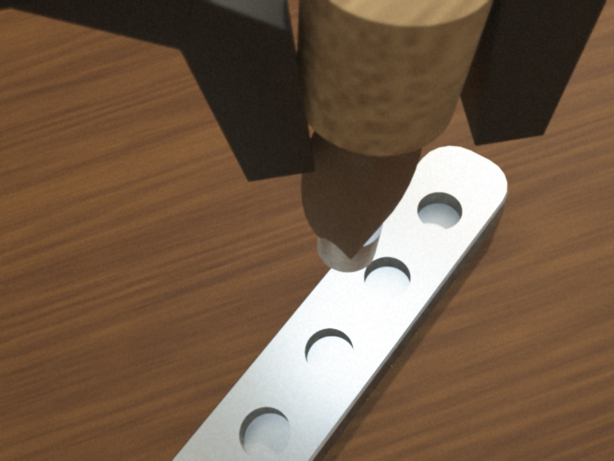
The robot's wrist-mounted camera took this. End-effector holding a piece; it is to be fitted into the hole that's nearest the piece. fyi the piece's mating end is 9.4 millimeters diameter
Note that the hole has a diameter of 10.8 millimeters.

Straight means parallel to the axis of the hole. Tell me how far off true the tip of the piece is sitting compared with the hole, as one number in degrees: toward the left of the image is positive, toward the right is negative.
8.8°

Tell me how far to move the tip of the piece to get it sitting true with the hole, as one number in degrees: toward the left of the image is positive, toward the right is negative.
-8.8°

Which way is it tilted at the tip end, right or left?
left

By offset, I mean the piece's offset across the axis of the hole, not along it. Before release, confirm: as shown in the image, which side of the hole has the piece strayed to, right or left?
Right

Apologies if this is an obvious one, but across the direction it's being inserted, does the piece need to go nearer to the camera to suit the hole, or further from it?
nearer
